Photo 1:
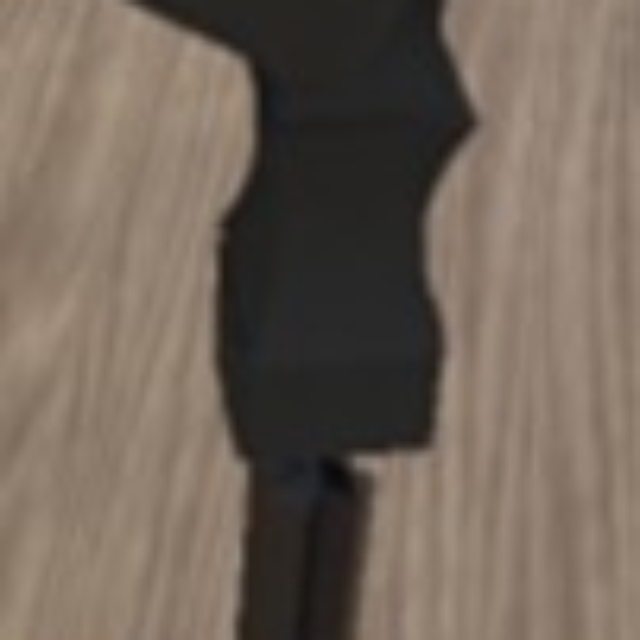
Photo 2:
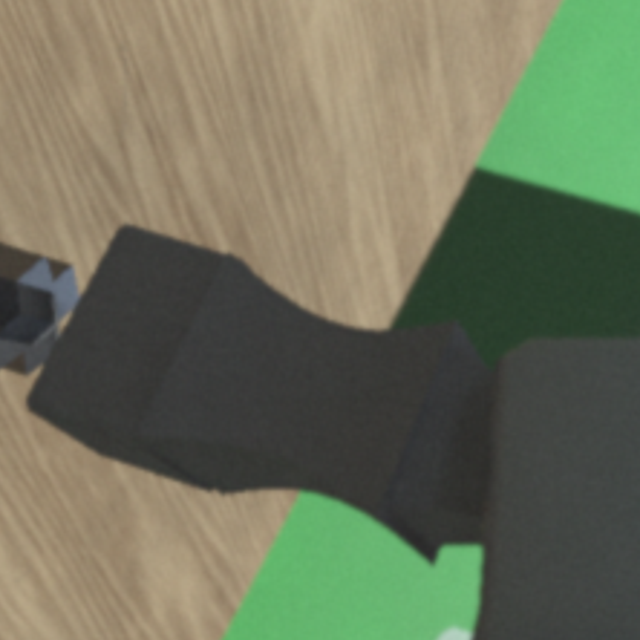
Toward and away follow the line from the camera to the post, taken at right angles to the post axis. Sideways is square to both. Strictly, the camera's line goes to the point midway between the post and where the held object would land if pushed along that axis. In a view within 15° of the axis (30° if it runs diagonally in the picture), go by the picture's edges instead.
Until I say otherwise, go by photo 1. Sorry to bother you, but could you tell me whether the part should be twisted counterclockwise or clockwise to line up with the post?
Clockwise

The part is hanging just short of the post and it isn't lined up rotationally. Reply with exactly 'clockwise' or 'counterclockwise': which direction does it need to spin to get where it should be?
clockwise

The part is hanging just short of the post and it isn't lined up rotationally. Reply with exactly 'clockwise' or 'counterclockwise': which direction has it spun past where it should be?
counterclockwise

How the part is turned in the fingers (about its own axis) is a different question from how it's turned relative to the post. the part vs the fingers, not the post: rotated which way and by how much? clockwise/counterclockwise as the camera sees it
counterclockwise, 20°

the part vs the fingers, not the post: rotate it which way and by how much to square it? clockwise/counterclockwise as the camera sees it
clockwise, 20°

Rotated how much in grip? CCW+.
+20°
